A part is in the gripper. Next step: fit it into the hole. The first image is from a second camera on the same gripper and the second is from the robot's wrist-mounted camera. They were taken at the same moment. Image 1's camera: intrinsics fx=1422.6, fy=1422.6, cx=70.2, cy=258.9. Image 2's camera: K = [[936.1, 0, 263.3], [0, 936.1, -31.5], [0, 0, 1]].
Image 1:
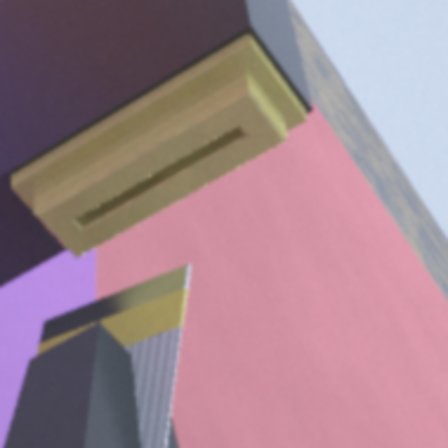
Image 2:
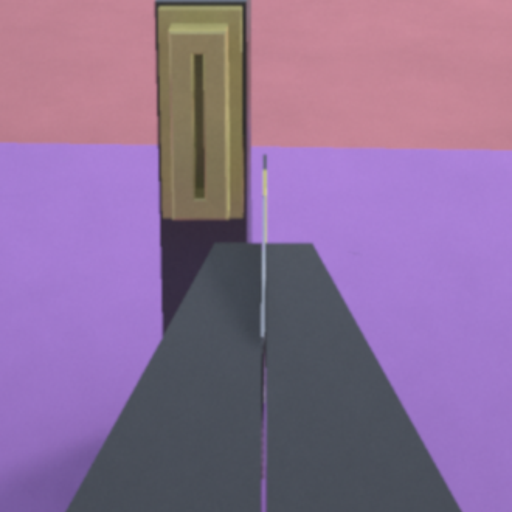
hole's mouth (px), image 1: (158, 179)
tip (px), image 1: (115, 294)
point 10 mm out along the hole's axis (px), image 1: (163, 233)
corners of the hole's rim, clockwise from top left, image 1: (75, 220), (238, 127), (245, 136), (82, 229)
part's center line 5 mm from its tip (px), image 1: (109, 324)
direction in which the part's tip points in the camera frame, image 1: [0.15, -0.70, 0.70]
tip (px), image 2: (265, 216)
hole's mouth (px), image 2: (198, 128)
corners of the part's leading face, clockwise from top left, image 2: (263, 156), (266, 156), (266, 272), (263, 272)
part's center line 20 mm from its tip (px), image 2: (263, 312)
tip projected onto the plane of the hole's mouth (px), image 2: (265, 209)
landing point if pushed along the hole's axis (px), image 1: (114, 283)

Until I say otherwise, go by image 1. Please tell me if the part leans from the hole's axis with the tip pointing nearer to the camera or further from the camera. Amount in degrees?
nearer, 5°

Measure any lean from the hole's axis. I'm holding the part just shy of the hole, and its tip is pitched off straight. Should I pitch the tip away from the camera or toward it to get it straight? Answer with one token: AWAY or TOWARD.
AWAY

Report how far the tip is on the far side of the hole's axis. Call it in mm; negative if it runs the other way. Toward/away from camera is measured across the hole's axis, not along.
15

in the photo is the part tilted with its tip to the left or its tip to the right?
right

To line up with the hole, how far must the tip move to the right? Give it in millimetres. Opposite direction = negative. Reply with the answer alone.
6

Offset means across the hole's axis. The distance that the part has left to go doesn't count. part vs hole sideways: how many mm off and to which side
6 mm, left

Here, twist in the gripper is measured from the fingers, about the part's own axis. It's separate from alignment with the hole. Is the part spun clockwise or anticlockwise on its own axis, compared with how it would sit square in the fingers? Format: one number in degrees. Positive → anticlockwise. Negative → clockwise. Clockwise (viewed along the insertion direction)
0

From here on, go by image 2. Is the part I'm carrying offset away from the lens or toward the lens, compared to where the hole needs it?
It's offset away from the lens.

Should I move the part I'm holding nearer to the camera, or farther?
I should move it nearer.
